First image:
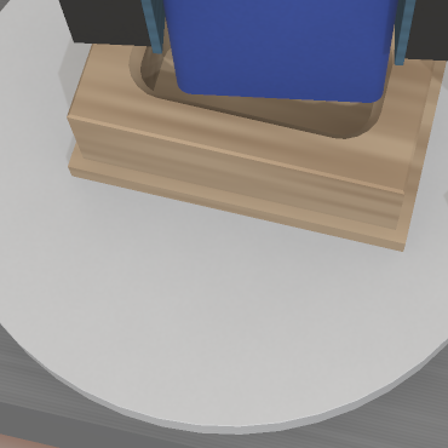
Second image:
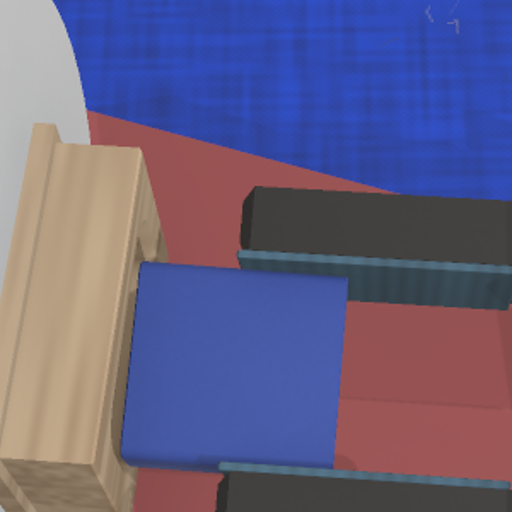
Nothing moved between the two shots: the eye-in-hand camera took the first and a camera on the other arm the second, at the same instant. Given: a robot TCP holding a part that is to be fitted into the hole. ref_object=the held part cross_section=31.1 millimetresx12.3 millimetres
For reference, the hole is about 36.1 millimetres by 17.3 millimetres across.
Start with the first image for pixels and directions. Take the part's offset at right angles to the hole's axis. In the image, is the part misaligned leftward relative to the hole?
No
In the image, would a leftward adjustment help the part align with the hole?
Yes
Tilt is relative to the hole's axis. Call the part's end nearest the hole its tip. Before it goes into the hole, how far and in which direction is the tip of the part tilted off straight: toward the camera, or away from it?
1.6° toward the camera
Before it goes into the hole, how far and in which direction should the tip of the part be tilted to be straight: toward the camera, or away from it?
1.6° away from the camera
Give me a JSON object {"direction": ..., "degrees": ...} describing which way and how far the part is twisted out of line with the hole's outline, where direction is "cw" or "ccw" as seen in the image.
{"direction": "ccw", "degrees": 11.4}
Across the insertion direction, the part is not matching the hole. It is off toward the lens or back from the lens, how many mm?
Toward the lens, 0.9 mm.
